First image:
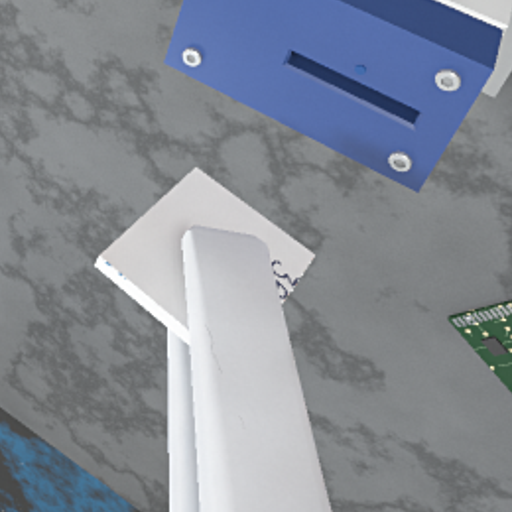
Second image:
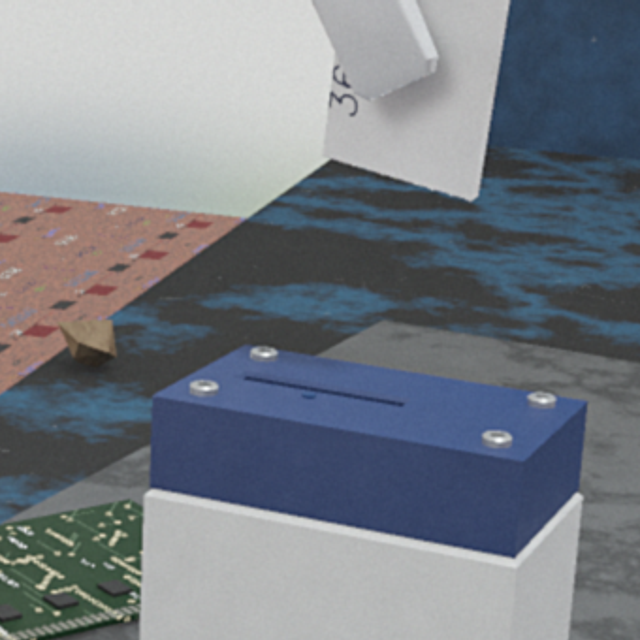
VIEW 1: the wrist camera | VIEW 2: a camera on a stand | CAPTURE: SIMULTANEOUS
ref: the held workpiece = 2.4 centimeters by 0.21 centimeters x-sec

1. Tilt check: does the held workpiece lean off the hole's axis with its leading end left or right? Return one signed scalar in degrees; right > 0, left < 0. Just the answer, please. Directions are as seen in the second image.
-4

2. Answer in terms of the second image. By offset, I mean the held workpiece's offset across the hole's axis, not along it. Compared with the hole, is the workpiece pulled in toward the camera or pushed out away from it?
Pushed out

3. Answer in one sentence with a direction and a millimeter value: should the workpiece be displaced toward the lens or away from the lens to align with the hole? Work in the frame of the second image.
It should be displaced 7.8 mm toward the lens.

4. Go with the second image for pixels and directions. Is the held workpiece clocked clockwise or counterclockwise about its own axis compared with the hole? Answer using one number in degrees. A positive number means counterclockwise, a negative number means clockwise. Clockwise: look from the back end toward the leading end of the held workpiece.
-3

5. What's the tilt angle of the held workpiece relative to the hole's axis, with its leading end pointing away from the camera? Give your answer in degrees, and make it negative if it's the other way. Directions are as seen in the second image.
12

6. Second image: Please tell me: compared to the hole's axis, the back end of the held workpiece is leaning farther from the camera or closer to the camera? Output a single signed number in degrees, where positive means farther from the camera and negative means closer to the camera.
-12
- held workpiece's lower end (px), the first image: (251, 213)
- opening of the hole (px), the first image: (350, 88)
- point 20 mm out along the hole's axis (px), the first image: (321, 152)
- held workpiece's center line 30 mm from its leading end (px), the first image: (168, 308)
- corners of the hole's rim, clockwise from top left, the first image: (291, 52), (420, 114), (413, 126), (285, 64)
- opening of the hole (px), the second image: (322, 388)
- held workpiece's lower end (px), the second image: (399, 176)
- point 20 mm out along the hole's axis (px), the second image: (329, 254)
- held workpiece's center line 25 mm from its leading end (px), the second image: (422, 10)
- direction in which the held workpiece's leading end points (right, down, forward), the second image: [-0.11, 0.85, 0.51]
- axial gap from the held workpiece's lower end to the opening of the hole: 30.4 mm
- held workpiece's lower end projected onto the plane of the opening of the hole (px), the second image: (385, 377)
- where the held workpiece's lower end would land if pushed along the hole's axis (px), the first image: (303, 112)

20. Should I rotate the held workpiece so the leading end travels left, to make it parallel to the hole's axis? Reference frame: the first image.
yes

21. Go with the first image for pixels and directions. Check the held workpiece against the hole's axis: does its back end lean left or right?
left
